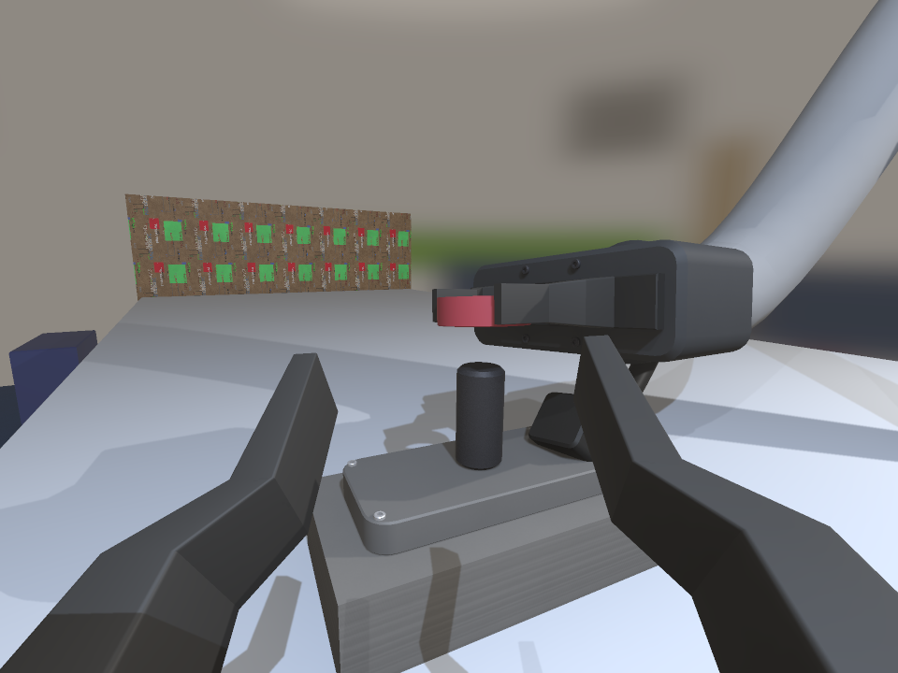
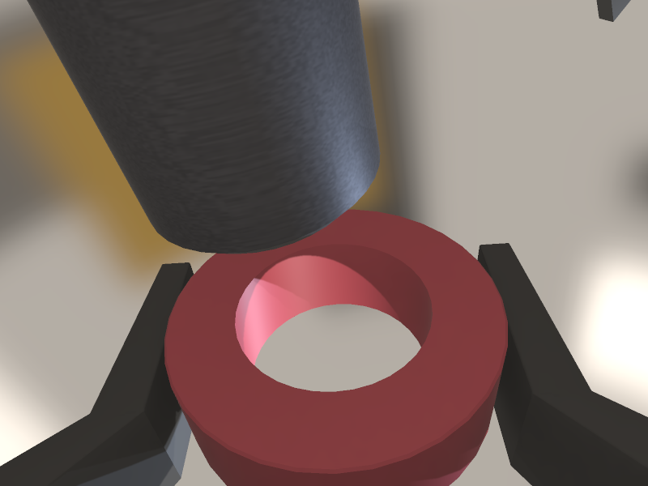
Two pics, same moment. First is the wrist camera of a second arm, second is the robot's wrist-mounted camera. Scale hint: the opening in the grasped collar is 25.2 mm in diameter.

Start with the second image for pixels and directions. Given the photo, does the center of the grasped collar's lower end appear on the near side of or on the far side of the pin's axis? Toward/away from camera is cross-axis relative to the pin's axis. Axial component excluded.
Far side

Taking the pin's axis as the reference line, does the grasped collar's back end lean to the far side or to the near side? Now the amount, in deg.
Near side, 1 degree

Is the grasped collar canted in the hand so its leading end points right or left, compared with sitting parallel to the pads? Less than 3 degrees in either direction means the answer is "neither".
neither

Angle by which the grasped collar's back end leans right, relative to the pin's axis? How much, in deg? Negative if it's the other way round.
-7

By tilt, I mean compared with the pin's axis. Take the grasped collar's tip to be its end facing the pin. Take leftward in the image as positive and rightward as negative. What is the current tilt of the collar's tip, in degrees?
-7°
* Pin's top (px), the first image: (480, 366)
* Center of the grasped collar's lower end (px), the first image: (483, 324)
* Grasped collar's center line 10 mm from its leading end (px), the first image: (483, 303)
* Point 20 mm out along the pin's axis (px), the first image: (482, 325)
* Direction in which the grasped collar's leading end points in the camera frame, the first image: [0.02, 1.00, 0.07]
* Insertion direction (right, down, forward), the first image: [-0.01, 0.98, 0.18]
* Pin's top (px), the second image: (267, 187)
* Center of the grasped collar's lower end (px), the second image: (332, 307)
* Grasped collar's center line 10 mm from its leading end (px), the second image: (337, 355)
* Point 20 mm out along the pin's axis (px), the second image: (310, 313)
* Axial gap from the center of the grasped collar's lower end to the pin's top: 20.7 mm
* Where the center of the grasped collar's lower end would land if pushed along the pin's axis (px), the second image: (295, 175)
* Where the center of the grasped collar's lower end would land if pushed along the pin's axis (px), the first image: (482, 368)

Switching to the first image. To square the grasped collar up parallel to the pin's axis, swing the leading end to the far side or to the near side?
Far side

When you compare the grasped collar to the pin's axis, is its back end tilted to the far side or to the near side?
Far side

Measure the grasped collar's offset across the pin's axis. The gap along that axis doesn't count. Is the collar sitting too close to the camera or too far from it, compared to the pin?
Too close
